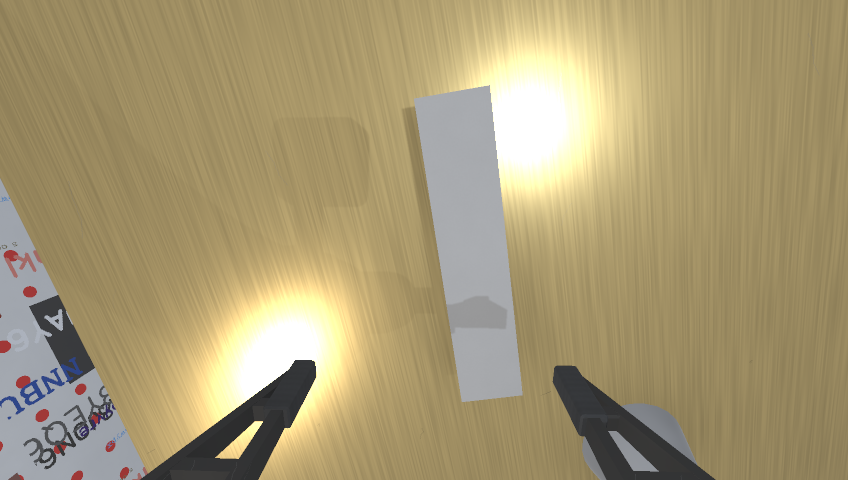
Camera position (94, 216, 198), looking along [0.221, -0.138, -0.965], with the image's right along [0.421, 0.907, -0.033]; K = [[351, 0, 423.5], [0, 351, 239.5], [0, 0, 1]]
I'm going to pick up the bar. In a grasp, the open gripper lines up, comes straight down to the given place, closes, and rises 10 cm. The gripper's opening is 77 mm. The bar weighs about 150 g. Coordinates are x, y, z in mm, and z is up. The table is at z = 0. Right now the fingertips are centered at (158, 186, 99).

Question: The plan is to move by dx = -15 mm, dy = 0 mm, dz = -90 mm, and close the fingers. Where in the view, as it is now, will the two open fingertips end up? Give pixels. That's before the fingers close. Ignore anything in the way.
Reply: (355, 250) and (491, 251)

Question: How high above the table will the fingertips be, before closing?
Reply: 9 mm

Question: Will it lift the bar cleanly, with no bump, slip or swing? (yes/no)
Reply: no

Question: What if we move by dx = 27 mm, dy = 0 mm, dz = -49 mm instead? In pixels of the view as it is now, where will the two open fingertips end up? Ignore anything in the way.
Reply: (377, 351) and (539, 354)

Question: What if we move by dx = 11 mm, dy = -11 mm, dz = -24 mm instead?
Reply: (326, 363) and (517, 367)

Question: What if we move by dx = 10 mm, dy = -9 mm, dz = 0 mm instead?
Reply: (308, 402) and (537, 408)

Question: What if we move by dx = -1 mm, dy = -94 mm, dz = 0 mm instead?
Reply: (92, 457) and (301, 463)

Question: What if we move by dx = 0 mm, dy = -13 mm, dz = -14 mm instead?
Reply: (299, 358) and (507, 362)

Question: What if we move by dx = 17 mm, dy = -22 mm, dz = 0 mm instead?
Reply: (285, 429) and (507, 435)

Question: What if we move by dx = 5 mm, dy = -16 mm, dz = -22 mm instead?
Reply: (306, 357) and (500, 362)

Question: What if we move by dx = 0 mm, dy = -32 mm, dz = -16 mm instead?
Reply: (257, 373) and (457, 377)
